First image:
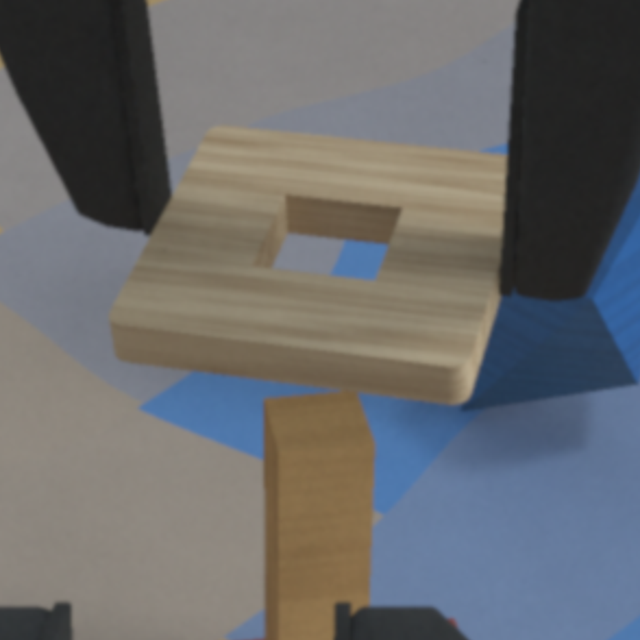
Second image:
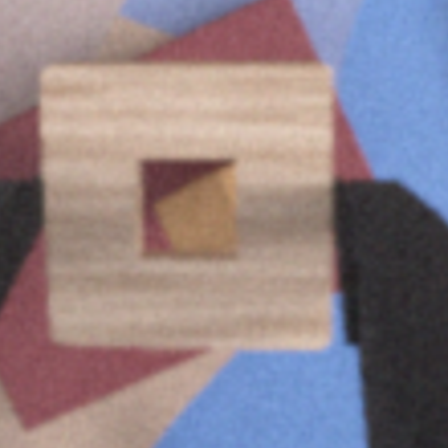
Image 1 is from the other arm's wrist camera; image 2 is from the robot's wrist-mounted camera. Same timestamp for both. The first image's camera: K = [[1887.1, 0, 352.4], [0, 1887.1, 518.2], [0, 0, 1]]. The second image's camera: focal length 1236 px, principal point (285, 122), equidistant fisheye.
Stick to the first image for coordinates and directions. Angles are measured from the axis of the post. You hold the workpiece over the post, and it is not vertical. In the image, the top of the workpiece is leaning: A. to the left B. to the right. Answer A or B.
A
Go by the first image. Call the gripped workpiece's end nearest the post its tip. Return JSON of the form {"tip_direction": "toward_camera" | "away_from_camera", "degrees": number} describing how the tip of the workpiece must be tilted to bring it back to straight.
{"tip_direction": "toward_camera", "degrees": 6.8}
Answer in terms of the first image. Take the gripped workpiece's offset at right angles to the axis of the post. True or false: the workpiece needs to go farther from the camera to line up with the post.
False
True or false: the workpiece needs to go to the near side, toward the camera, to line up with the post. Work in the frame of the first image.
True
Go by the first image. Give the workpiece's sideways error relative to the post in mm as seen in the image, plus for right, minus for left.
+1.1 mm
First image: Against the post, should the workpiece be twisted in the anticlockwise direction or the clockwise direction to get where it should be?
anticlockwise
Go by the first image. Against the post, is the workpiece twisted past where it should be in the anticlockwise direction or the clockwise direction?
clockwise
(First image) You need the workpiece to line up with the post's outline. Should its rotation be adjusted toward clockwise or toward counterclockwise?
It should be adjusted toward counterclockwise.
